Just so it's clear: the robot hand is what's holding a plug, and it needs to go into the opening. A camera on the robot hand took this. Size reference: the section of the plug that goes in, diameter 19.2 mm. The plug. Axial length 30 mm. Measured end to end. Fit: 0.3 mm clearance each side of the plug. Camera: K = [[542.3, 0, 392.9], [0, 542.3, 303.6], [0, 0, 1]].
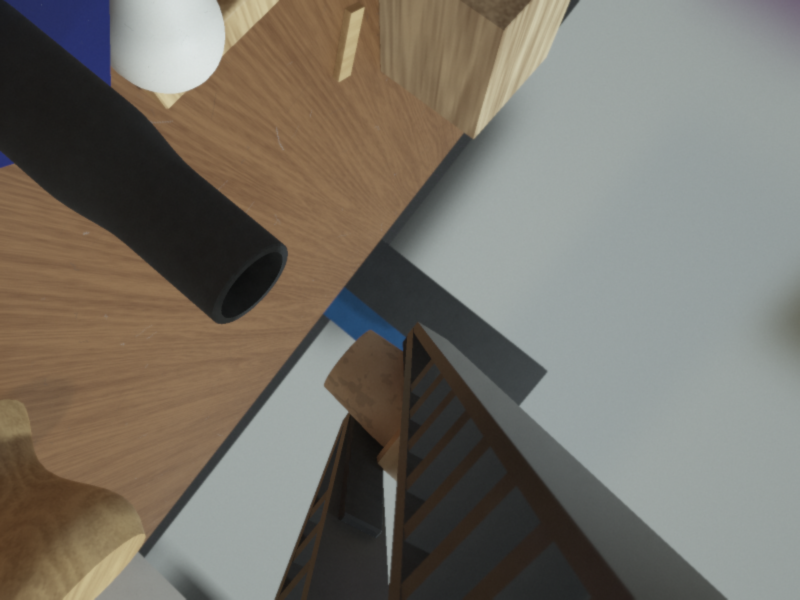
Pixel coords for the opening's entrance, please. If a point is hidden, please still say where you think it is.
(253, 285)
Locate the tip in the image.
(348, 358)
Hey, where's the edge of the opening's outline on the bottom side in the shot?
(224, 317)
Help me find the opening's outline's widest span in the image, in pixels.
85
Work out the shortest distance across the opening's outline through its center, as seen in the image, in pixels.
30
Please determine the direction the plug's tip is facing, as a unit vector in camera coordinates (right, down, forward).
[-0.77, -0.62, 0.16]
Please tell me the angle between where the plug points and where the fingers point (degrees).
67
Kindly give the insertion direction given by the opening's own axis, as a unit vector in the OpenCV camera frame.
[-0.77, -0.62, 0.14]
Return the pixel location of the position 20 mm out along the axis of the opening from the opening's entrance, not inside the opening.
(316, 338)
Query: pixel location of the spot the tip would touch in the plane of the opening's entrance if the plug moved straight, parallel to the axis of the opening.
(255, 279)
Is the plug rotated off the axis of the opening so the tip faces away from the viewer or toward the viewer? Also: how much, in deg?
1° away
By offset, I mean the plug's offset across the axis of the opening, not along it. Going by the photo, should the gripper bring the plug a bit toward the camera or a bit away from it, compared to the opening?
A bit away from the camera, 1.2 mm.
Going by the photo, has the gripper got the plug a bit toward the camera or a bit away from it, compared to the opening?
A bit toward the camera, 1.2 mm.
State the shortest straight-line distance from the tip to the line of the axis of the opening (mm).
1.8
